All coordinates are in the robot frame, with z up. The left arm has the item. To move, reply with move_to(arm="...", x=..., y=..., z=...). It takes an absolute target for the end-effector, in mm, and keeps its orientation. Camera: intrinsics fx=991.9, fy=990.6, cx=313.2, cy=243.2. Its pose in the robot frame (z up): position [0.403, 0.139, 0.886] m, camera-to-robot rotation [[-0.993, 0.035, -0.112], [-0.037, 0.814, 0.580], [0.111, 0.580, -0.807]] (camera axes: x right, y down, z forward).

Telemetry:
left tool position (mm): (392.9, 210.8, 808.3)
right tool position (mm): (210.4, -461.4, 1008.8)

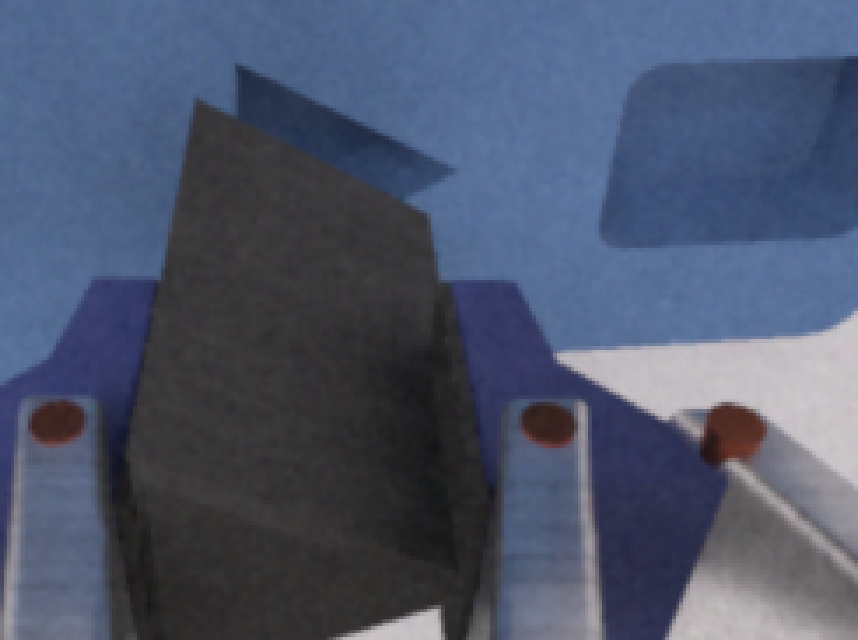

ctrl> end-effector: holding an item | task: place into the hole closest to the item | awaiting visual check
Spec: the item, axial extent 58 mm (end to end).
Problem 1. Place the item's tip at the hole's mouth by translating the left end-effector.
move_to(arm="left", x=387.6, y=210.1, z=802.3)
